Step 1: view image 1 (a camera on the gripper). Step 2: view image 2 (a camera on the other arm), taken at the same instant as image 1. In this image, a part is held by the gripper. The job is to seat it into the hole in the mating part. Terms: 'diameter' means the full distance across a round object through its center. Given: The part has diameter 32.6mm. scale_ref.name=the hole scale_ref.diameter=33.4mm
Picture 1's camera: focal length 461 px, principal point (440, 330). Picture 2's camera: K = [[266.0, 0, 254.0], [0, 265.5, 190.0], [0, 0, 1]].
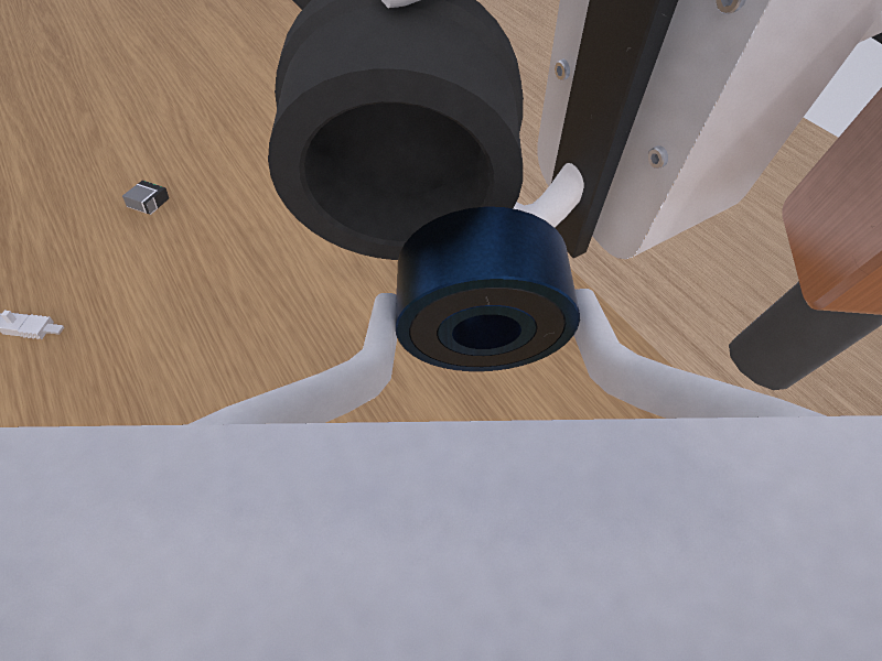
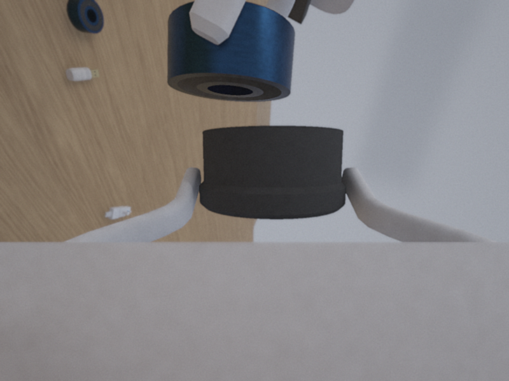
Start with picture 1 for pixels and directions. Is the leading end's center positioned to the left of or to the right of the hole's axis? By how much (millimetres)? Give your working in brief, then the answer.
Leading end at (481, 268), hole at (398, 187)
Gap along the axis ≈ 10.1 mm
Pushed straight in, it lands at (479, 227)
Its miss has a component of 80.5 px right
Scale that way ≈ 5.16 px/mm
Offset = 80.5 / 5.16 = 15.6 mm
=> 15.6 mm right
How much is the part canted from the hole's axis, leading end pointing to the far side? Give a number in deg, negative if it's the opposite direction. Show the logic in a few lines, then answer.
If it were straight, the part would be seen about 55° from end-on
It's seen about 52° from end-on
Its tail end leans 55 - 52 = 3° to the near side, so its leading end points to the far side
=> 3
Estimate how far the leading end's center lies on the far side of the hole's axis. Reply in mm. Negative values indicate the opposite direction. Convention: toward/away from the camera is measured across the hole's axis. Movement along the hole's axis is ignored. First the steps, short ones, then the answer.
Picture 1: leading end at (481, 268), hole at (398, 187)
Picture 2: leading end at (230, 90), hole at (271, 132)
Let g be the gap along the axis, d the offset away from picture 1's camera, and s the offset to the right in picture 1
s ≈ 15.6 mm
In picture 1 it looks 13.8 mm out along the axis: 0.72 g + 0.69 d - 0.09 s = 13.8
In picture 2 it looks -11.3 mm across the axis (right is positive): -1.0 d + 0.01 s = -11.3
Solving: g = 10.1 mm, d = 11.5 mm
=> 11.5
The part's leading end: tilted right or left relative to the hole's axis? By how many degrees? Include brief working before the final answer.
Leading end at (481, 268)
10 mm back along its center line: (484, 311)
If it were straight, that would be at (483, 313)
The difference has a component of 0.8 px right
At about 5.42 px/mm, that's 0.8 / 5.42 = 0.1 mm
Its tail end leans asin(0.1 / 10) = 1° that way, so its leading end points left
=> 1° left
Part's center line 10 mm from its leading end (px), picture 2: (232, 51)
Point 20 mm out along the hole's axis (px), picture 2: (272, 69)
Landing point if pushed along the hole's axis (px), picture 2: (230, 128)
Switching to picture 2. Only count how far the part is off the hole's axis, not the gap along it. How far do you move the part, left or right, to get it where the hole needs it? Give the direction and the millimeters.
12.4 mm right
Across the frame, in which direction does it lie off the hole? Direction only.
left
